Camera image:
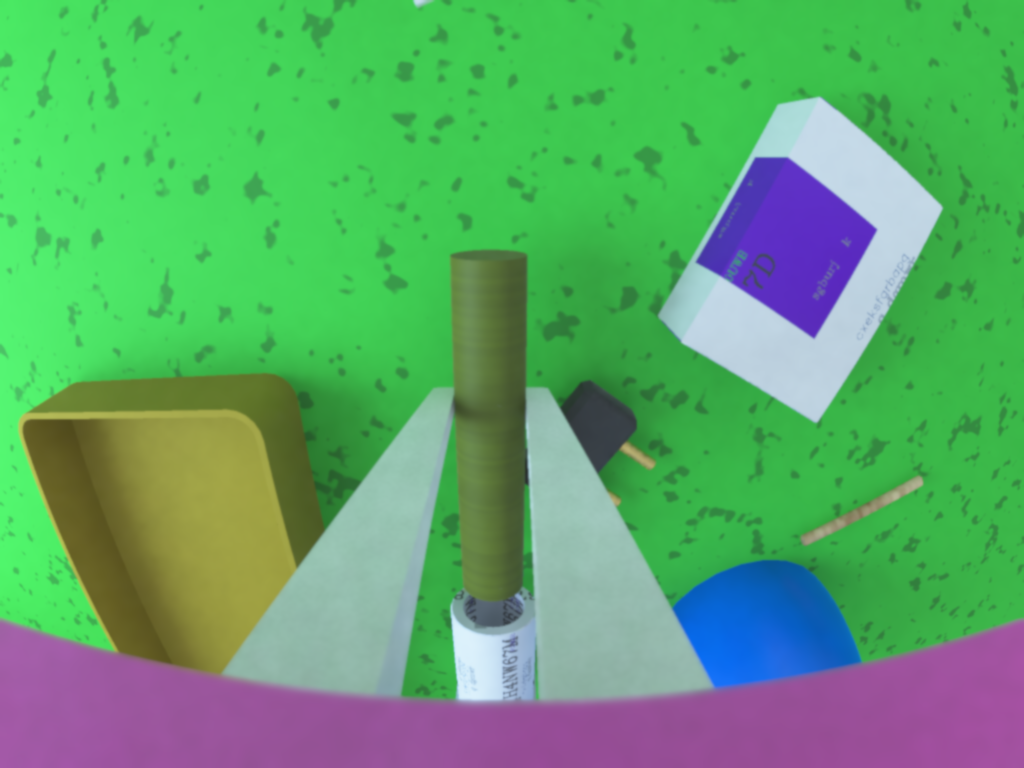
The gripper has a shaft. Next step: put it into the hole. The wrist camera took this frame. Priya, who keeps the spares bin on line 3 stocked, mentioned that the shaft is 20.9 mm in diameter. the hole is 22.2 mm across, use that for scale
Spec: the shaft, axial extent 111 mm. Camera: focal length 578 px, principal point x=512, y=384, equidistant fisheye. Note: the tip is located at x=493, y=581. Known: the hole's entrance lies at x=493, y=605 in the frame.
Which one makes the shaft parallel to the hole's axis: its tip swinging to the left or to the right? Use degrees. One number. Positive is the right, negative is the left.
0.1
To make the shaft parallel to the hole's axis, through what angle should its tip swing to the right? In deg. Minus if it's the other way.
0.1
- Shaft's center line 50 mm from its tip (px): x=490, y=456
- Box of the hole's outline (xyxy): [463, 586, 524, 627]
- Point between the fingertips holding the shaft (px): x=490, y=393
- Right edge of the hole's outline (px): x=524, y=605
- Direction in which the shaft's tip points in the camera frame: [0.00, 0.93, 0.36]
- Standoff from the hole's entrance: 11.7 mm
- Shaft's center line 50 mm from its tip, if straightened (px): x=490, y=456
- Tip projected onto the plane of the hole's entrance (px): x=493, y=605
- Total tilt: 0.1°
